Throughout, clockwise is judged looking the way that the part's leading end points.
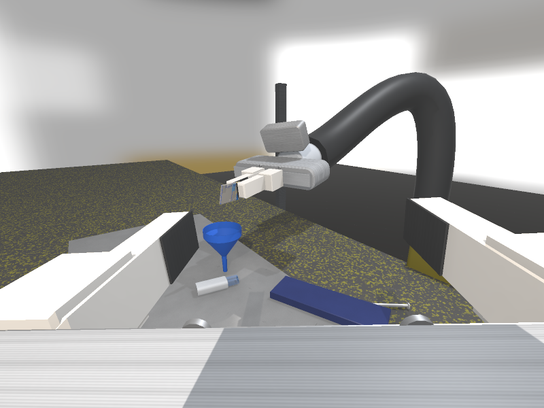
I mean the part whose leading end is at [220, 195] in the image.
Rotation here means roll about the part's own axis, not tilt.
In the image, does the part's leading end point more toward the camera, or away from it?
toward
